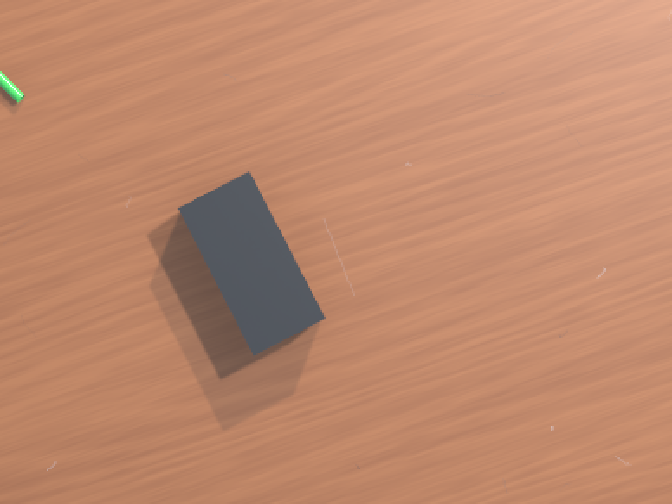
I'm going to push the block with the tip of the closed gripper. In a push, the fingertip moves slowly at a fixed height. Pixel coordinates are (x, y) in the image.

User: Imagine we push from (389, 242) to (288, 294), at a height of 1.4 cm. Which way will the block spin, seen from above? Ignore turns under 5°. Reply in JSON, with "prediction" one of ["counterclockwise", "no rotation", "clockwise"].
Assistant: {"prediction": "clockwise"}

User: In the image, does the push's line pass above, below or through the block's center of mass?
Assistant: Below it

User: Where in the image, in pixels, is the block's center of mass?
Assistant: (251, 263)
